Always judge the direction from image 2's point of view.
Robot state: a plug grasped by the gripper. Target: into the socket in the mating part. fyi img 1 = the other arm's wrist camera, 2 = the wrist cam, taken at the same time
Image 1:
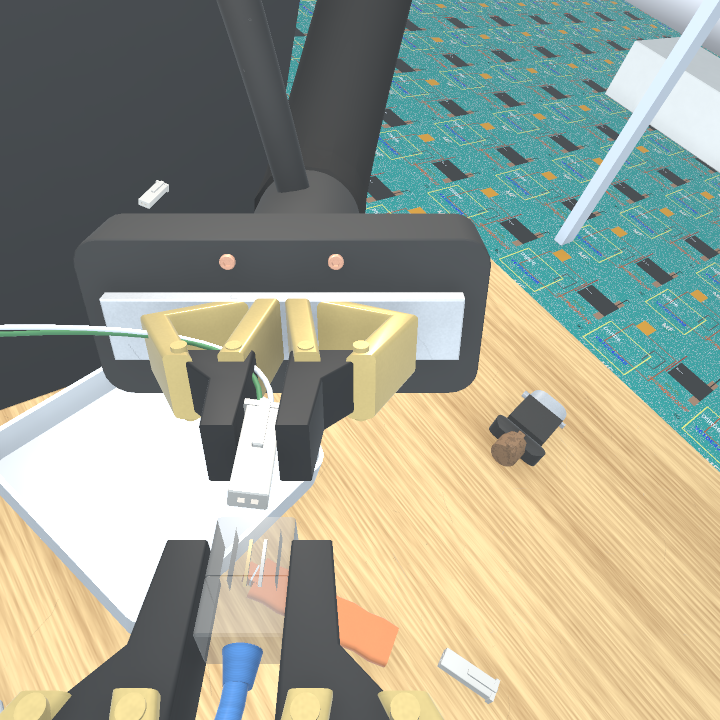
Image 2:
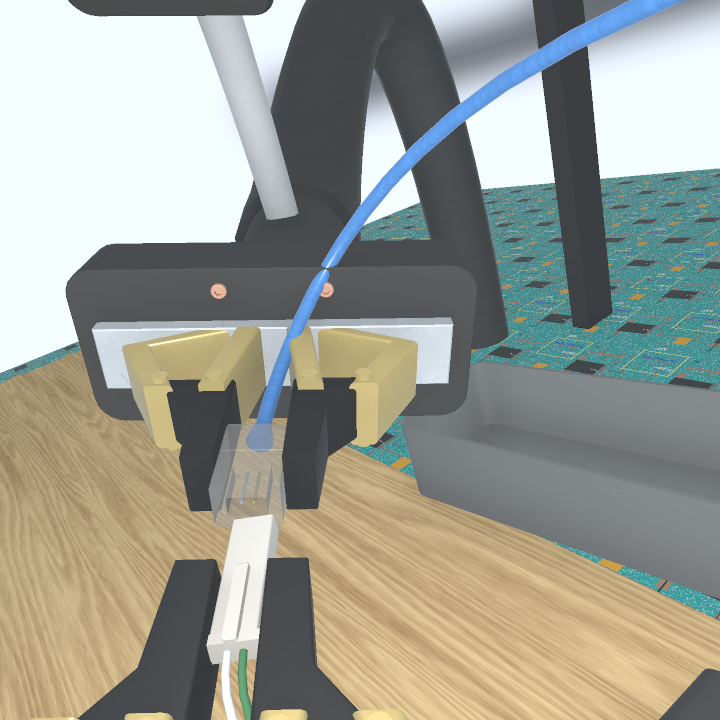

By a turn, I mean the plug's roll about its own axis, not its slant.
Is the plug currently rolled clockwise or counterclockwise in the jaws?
Counterclockwise
